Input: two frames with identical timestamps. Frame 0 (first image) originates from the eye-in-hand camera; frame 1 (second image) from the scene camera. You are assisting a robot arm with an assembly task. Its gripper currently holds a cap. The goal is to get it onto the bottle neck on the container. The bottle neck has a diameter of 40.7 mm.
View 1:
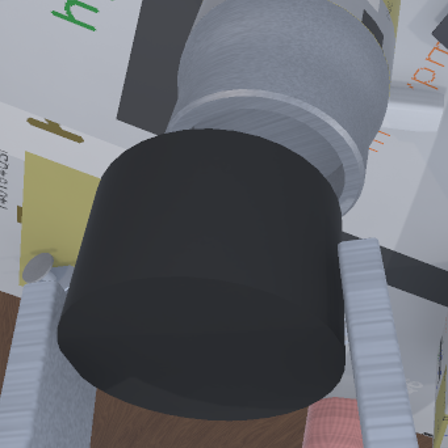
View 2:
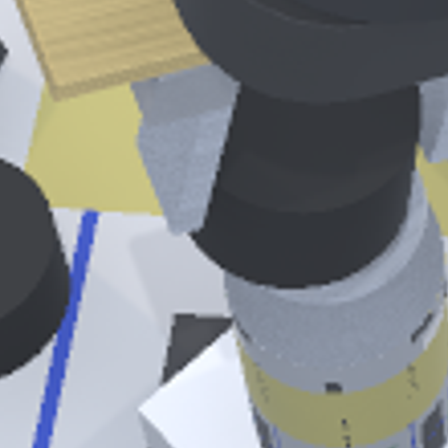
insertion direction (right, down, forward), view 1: [0.22, -0.81, 0.54]

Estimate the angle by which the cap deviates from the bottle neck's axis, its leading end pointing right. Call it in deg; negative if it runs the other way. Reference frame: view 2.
-7.5

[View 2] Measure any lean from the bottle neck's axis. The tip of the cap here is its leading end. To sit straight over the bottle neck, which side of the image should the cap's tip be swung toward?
Right
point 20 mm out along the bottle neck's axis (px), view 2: (320, 166)

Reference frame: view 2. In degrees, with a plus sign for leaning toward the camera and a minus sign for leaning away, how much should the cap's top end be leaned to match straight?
+3.2°

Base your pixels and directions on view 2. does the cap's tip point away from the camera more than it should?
no
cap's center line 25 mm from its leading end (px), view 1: (203, 335)
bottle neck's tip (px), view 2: (326, 210)
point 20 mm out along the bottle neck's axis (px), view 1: (239, 253)
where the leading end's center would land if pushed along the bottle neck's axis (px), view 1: (232, 170)
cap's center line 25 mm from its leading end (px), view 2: (301, 121)
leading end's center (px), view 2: (294, 187)

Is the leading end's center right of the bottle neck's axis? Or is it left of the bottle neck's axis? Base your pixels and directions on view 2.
left

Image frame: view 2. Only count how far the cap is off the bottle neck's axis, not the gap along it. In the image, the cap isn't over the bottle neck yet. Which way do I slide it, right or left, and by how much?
Right, 5.6 mm
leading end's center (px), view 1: (217, 222)
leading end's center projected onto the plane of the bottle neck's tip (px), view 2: (299, 216)
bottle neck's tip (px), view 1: (260, 173)
